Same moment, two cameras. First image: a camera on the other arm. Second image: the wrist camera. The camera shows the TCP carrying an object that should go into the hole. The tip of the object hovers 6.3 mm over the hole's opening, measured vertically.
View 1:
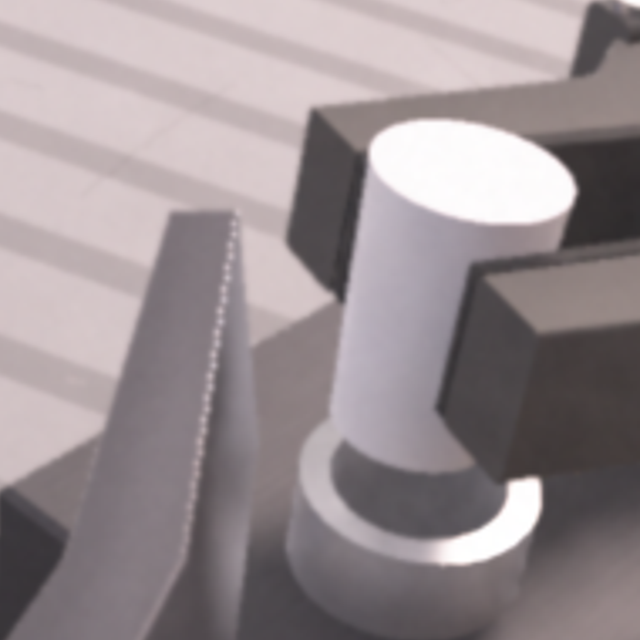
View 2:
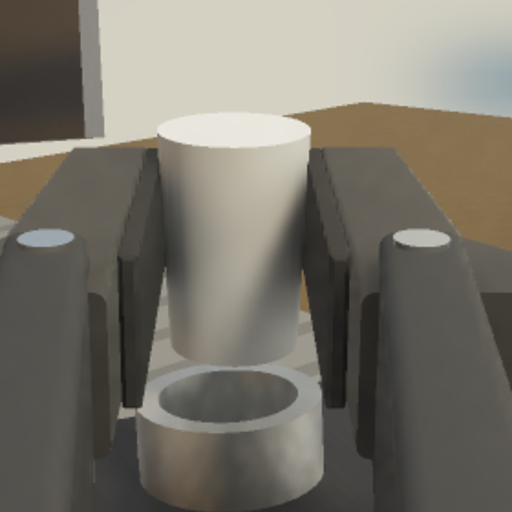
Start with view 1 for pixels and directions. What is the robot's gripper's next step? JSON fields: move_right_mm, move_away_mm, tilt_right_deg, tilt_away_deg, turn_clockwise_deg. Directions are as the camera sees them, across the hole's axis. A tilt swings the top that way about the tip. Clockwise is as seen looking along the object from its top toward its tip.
{"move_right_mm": 1.6, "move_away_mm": 0.0, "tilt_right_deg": -2, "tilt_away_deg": -5, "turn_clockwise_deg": 0}
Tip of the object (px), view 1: [413, 420]
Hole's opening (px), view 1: [420, 477]
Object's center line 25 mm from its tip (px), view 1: [471, 174]
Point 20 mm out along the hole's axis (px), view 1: [456, 299]
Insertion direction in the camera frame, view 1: [-0.16, 0.82, 0.55]
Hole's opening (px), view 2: [228, 394]
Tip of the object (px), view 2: [233, 340]
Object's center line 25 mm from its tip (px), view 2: [233, 132]
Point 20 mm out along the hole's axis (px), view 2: [219, 229]
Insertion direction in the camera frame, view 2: [0.05, 0.97, 0.22]
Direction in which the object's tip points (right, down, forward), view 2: [0.00, 0.96, 0.29]
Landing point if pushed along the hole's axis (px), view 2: [236, 390]
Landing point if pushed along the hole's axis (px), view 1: [403, 474]
